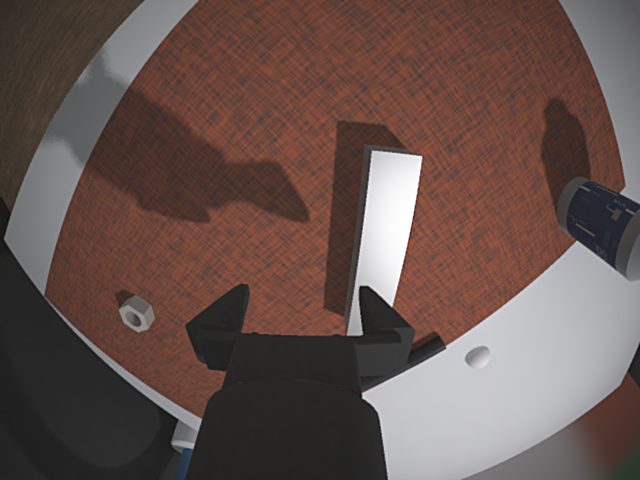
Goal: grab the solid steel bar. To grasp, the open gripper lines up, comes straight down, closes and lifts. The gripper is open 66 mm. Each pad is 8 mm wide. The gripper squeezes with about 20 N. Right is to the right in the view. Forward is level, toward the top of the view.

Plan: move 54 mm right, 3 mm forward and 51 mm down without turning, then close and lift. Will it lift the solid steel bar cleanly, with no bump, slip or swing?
Yes.
